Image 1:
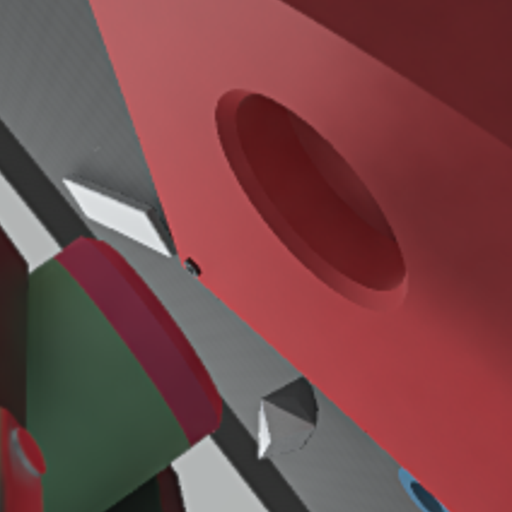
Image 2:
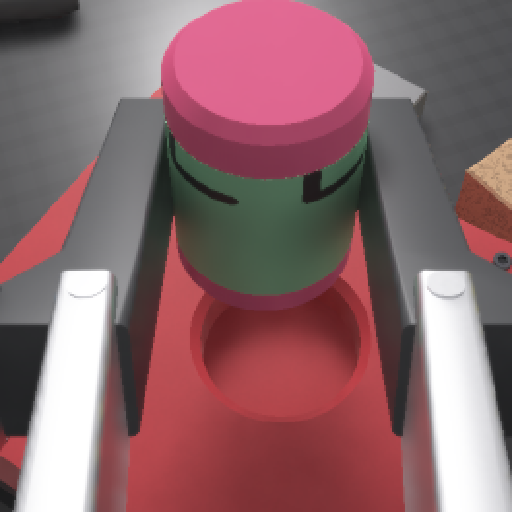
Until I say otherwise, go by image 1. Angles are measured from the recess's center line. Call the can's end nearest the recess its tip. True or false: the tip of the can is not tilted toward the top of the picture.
True
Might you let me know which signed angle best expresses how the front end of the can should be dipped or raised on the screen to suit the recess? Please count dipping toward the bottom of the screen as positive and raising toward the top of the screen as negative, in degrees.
-3°
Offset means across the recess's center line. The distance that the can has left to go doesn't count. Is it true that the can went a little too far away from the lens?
Yes
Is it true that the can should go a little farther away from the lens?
No
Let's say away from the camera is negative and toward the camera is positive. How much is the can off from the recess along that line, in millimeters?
-7.1 mm
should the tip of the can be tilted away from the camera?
yes
